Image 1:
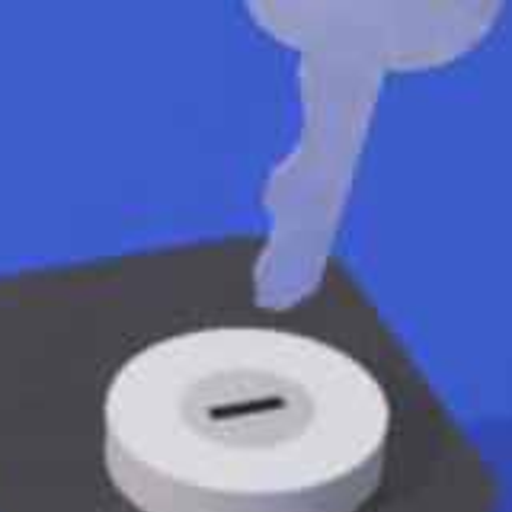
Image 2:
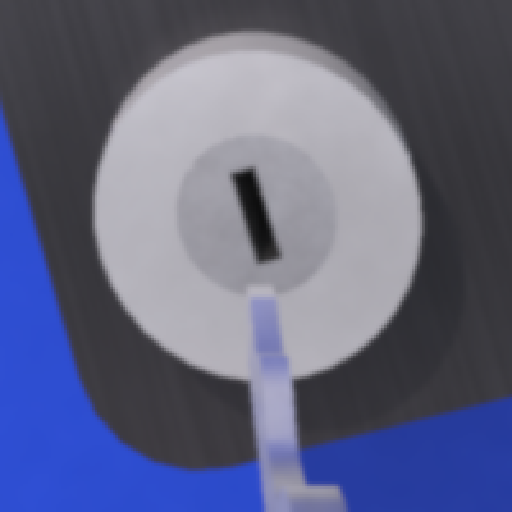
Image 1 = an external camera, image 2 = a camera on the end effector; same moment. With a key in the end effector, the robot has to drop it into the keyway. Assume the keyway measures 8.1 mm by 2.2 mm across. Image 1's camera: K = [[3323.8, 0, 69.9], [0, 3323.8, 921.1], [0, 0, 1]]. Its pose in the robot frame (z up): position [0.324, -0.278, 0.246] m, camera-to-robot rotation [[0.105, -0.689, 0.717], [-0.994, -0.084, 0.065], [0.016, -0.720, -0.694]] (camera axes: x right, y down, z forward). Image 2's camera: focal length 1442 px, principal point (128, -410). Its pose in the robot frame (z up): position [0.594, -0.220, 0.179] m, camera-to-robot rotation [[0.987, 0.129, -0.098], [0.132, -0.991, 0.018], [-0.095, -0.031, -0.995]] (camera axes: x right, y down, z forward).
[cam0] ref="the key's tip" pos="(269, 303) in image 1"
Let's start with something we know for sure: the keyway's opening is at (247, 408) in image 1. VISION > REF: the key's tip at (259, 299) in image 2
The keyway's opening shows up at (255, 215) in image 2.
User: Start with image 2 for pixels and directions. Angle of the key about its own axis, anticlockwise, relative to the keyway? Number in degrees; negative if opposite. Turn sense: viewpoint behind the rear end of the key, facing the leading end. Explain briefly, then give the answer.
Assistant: Across its leading end, its midline runs from (246, 299) to (272, 299)
Matched to the keyway, that would run from (247, 302) to (271, 295)
So it's rolled about 17° clockwise
Answer: -17
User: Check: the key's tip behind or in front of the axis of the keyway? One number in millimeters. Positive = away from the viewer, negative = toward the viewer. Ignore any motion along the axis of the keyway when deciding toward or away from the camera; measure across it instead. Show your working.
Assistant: Image 2: leading end at (259, 299), keyway at (255, 215)
Image 1: leading end at (269, 303), keyway at (247, 408)
Let g be the gap along the axis, d the offset away from image 2's camera, and s the offset to the right in image 2
s ≈ 0.4 mm
In image 2 it looks 5.9 mm out along the axis: 0.37 g + 0.93 d = 5.9
In image 1 it looks 10.2 mm out along the axis: 0.82 g + 0.05 d + 0.57 s = 10.2
Solving: g = 12.1 mm, d = 1.5 mm
Answer: 1.5
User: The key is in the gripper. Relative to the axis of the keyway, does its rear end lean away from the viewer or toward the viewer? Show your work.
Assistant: If it were straight, the key would be seen about 24° from end-on
It's seen about 37° from end-on
Its rear end leans 37 - 24 = 13° away from the viewer, so its leading end points toward the viewer
Answer: Away
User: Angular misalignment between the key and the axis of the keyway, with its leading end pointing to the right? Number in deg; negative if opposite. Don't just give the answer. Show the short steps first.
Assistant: Leading end at (259, 299)
10 mm back along its center line: (272, 393)
If it were straight, that would be at (258, 363)
The difference has a component of 13.7 px to the right
At about 14.24 px/mm, that's 13.7 / 14.24 = 1.0 mm
Its rear end leans asin(1.0 / 10) = 6° that way, so its leading end points to the left
Answer: -6
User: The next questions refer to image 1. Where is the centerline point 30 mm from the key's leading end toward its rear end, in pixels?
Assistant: (355, 19)
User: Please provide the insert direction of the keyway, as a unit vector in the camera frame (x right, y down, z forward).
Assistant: [-0.02, 0.72, 0.69]
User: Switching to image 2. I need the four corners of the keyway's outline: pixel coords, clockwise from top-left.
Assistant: (229, 172), (254, 166), (282, 258), (257, 264)
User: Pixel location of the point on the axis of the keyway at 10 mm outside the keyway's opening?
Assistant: (255, 266)
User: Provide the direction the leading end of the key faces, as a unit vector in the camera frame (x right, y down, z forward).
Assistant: [0.00, -0.19, 0.98]
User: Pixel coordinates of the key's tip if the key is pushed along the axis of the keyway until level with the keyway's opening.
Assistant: (260, 234)
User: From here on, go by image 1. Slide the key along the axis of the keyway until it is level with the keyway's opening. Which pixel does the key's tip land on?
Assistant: (262, 406)
